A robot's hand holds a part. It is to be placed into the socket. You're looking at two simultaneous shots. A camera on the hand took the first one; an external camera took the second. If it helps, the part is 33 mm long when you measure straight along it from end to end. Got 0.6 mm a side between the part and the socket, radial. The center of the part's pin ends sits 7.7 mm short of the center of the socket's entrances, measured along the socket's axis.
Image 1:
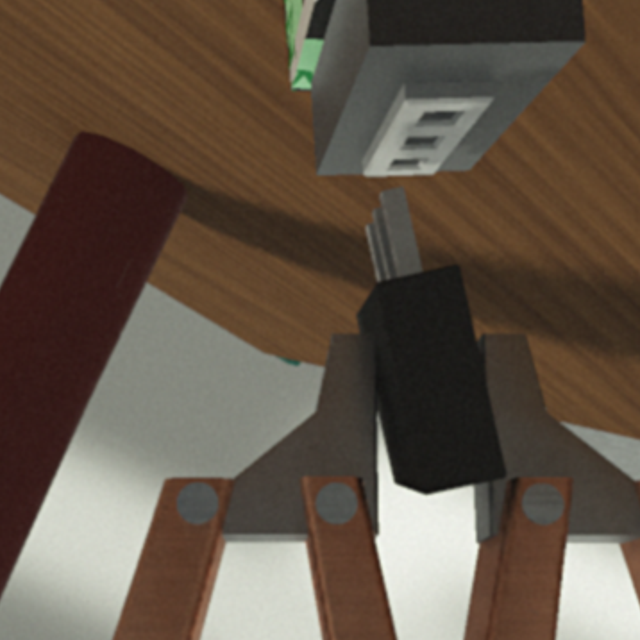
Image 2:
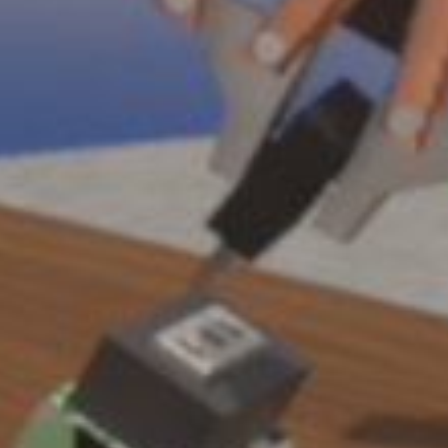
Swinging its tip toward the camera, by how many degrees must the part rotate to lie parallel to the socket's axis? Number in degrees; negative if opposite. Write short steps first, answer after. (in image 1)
If it were straight, the part would be seen about 75° from end-on
It's seen about 79° from end-on
Its rear end leans 79 - 75 = 4° away from the camera, so its tip points toward the camera
Answer: -4
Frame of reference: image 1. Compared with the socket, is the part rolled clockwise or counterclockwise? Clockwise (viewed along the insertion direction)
Counterclockwise
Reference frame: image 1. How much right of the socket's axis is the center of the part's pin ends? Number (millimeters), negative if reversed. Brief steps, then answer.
Tip at (383, 208), socket at (422, 143)
Gap along the axis ≈ 7.7 mm
Pushed straight in, it lands at (378, 143)
Its miss has a component of 43.5 px left
Scale that way ≈ 8.58 px/mm
Offset = 43.5 / 8.58 = 5.1 mm
Answer: -5.1
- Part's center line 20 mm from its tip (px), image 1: (420, 375)
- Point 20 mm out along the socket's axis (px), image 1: (433, 311)
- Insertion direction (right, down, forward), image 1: [-0.06, -1.00, 0.04]
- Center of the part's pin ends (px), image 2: (210, 273)
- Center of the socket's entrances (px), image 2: (212, 337)
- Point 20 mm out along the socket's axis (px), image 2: (278, 225)
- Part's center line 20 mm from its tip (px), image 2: (292, 175)
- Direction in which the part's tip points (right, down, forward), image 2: [-0.62, 0.75, 0.24]
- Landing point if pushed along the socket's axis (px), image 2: (184, 316)
